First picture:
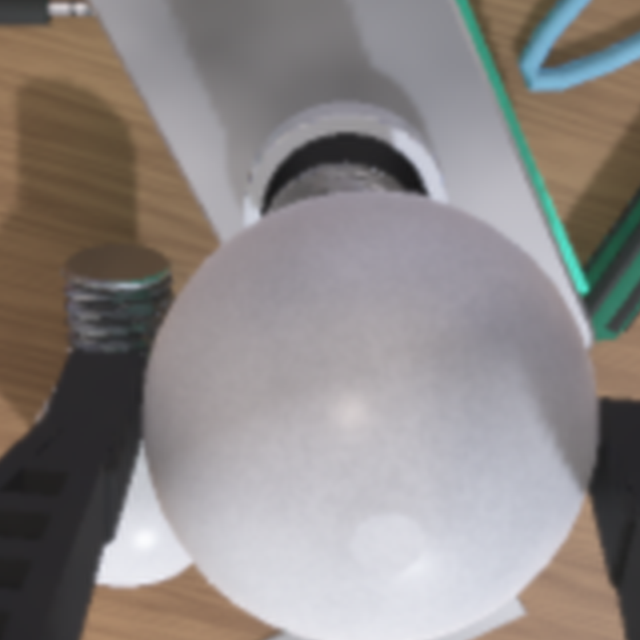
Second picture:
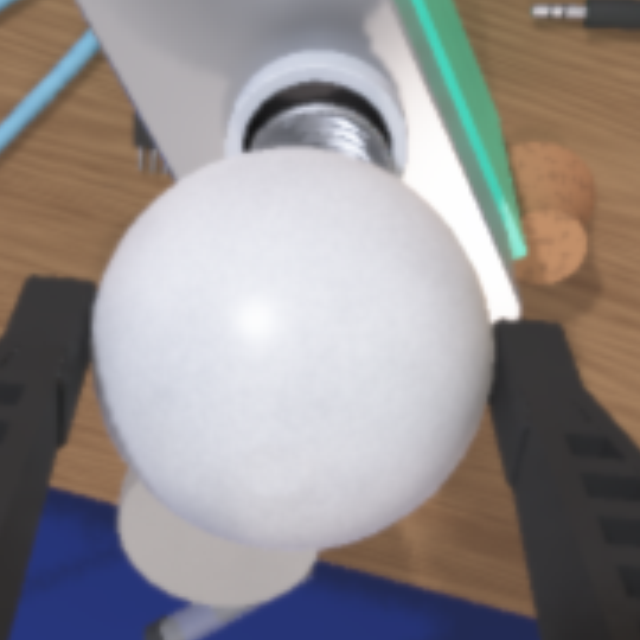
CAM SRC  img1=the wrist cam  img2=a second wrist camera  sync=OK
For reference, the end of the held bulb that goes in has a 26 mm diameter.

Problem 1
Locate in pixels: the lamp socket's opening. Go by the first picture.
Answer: (346, 216)
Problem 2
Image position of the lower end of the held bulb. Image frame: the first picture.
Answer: (341, 239)
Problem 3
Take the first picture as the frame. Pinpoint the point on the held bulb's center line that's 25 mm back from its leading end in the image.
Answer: (351, 305)
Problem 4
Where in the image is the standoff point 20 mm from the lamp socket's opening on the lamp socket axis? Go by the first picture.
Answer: (349, 262)
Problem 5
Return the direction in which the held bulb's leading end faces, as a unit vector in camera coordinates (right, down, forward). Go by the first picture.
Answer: [-0.04, -0.49, 0.87]
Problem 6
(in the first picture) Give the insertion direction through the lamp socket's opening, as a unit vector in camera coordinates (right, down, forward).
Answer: [-0.01, -0.48, 0.88]
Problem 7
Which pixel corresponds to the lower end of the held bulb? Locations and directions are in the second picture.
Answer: (320, 170)
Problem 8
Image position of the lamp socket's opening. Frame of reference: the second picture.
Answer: (316, 153)
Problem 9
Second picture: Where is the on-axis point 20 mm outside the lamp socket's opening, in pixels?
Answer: (312, 203)
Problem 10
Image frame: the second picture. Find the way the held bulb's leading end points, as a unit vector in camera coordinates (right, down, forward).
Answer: [0.12, -0.54, 0.83]
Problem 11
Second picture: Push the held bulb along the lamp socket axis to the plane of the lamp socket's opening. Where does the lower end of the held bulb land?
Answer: (321, 150)
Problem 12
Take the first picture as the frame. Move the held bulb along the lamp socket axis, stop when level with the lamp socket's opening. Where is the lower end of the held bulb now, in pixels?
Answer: (340, 220)
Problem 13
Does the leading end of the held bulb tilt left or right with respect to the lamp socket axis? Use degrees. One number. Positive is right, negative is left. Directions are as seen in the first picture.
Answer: -2
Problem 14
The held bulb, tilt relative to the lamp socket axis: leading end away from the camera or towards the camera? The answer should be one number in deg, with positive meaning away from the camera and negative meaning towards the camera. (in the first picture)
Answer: -1
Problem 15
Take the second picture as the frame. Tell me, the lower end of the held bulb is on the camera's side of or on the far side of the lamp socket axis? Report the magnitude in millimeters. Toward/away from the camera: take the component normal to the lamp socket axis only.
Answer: 0.7 mm to the camera's side
